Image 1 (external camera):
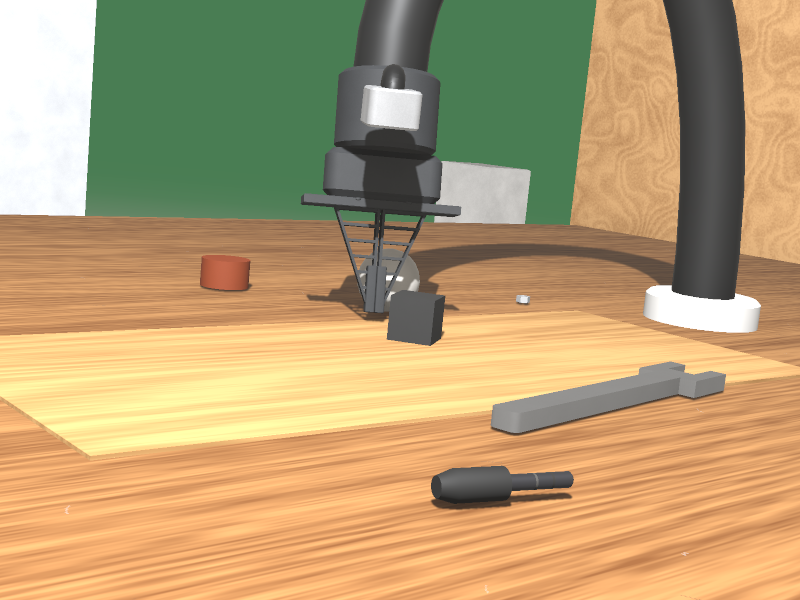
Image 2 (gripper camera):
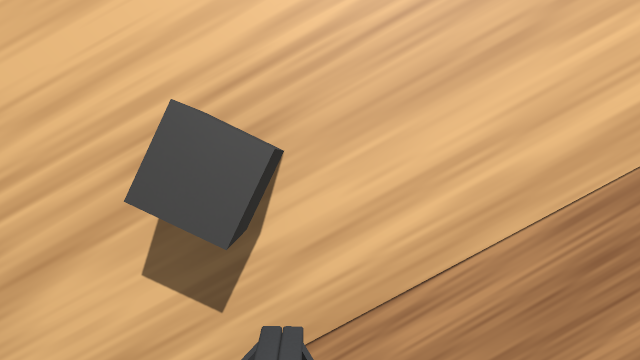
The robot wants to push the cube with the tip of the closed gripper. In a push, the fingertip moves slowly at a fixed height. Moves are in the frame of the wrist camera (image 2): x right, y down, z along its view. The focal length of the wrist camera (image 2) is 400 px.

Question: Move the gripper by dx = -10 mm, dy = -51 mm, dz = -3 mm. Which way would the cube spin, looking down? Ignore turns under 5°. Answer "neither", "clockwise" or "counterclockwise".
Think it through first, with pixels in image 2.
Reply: The push goes from (282, 337) to (249, 173).
In image 2, it goes mostly up.
The center of mass is at (213, 173). Projected to the push's height, it's at (220, 172).
The push's line passes right of the center of mass.
Pushing up, right of the center of mass, turns it counterclockwise.
Answer: counterclockwise
